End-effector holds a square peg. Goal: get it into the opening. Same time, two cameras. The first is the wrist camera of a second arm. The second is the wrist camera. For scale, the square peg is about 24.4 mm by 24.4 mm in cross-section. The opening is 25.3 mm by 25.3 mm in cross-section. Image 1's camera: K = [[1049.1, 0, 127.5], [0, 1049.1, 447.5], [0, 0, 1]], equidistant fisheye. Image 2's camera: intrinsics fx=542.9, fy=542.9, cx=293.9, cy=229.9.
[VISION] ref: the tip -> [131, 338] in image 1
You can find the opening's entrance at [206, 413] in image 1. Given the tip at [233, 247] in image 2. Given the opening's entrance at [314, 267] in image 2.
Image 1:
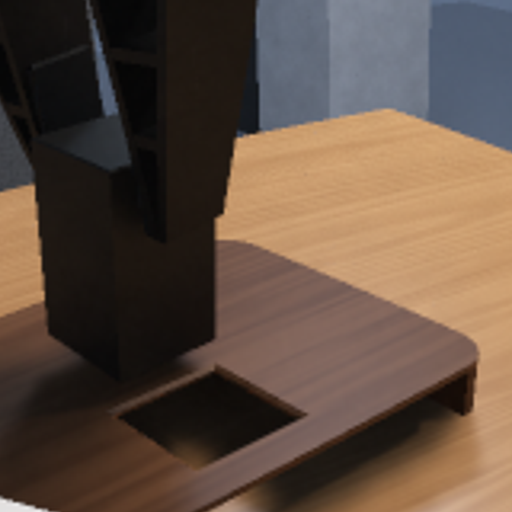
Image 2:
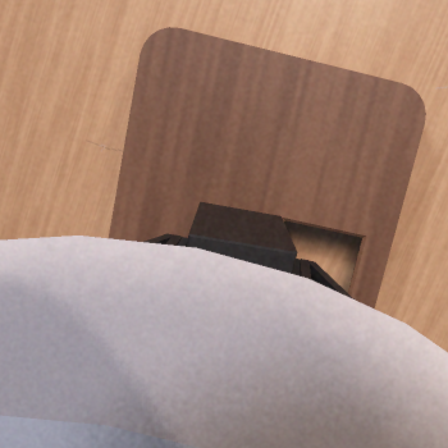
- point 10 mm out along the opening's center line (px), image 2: [317, 276]

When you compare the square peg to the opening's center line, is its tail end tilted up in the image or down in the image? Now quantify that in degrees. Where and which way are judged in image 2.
1° down

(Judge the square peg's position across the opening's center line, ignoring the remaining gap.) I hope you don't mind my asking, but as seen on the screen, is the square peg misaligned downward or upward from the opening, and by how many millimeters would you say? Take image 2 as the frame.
Upward, 8.0 mm

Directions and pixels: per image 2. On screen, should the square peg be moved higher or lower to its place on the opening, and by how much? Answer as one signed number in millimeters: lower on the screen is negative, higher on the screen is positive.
-8.0 mm
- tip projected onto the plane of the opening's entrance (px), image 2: [234, 244]

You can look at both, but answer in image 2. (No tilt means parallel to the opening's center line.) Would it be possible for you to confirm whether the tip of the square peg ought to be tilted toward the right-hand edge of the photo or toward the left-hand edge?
It ought to be tilted toward the right-hand edge.

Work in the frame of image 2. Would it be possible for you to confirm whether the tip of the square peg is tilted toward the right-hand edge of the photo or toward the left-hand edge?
It is tilted toward the left-hand edge.

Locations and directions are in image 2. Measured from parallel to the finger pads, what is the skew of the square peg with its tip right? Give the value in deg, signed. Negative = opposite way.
-5
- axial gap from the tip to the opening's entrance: 5.1 mm
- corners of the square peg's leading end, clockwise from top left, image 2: [201, 203], [279, 217], [264, 290], [188, 278]
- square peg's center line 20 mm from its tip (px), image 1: [127, 250]
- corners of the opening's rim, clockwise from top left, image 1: [112, 411], [214, 366], [302, 414], [196, 467]

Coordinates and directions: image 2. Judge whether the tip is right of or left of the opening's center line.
left

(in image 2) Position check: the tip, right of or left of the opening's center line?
left

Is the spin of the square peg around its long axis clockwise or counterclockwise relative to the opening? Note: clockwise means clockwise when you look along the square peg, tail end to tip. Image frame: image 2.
counterclockwise

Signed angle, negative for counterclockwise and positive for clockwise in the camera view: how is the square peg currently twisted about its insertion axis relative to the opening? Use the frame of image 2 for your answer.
-2°
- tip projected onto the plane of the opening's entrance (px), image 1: [133, 360]
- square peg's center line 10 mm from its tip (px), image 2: [233, 256]

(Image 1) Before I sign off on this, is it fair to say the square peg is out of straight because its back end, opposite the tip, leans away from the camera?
No

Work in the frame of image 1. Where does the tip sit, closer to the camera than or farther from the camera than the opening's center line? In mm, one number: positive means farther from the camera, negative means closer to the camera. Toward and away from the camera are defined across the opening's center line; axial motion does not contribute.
22.5

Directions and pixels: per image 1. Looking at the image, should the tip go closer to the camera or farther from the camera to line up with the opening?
closer
